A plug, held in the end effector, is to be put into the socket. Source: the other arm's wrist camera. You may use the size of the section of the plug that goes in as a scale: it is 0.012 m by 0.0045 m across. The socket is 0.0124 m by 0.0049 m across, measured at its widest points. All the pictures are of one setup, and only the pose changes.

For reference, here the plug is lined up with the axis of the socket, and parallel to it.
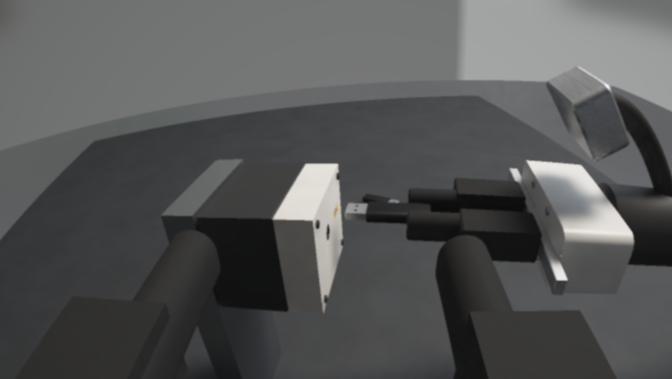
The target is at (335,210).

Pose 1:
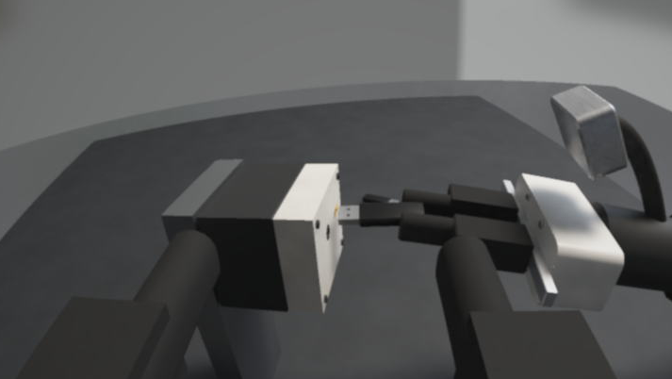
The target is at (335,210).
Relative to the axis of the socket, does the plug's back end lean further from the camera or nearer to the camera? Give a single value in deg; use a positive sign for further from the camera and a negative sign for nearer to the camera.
5

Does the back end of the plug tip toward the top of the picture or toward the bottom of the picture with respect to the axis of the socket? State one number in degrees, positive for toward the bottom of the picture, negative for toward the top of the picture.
-3

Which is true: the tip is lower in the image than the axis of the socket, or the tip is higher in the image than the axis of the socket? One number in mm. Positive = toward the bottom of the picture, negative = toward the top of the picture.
2.6

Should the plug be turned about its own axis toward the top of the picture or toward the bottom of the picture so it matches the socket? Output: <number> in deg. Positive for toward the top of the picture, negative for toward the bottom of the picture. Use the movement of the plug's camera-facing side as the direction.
12
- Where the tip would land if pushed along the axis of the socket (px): (334,215)

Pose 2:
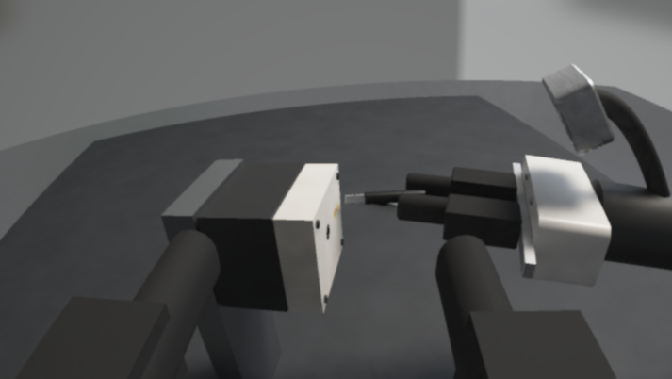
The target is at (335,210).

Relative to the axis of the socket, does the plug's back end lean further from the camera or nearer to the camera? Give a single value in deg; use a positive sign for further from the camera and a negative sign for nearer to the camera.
8

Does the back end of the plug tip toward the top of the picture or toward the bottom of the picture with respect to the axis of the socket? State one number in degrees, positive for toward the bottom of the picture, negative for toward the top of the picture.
-5

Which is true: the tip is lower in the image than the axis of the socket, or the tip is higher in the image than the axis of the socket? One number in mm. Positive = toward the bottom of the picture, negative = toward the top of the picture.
-7.1

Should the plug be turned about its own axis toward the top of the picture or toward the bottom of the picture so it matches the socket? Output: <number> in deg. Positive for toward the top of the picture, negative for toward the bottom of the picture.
-24
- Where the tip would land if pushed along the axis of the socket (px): (339,199)

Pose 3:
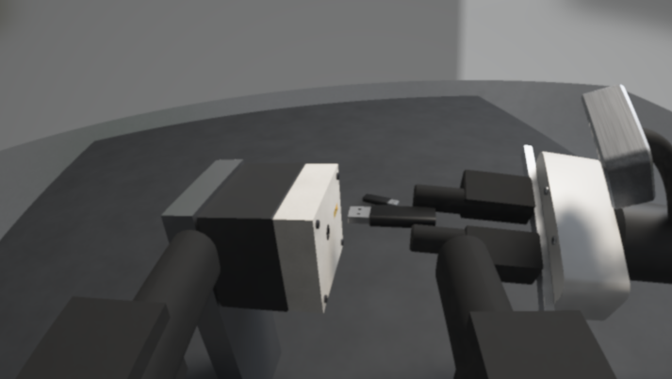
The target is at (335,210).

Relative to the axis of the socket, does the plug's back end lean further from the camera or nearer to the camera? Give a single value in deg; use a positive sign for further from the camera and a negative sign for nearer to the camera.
0

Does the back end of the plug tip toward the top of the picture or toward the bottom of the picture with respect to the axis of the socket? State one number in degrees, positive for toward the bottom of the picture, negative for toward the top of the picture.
0

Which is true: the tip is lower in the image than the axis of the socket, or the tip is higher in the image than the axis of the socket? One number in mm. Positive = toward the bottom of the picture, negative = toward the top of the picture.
1.9

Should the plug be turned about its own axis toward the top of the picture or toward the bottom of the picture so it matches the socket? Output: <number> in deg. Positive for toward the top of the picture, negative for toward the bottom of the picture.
1
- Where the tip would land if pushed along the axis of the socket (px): (333,214)

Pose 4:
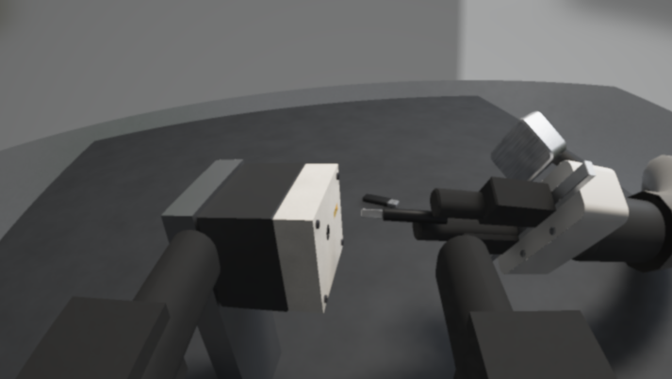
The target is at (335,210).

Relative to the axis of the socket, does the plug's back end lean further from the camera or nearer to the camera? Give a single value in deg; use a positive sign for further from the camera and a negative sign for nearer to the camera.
3

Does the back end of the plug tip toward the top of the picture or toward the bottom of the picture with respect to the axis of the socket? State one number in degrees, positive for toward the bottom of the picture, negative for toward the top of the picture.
1

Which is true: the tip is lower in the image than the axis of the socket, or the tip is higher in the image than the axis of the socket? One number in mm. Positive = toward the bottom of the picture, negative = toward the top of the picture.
0.7

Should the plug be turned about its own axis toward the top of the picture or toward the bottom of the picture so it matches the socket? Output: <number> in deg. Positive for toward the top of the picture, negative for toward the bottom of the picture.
-28
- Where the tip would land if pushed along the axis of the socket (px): (335,212)
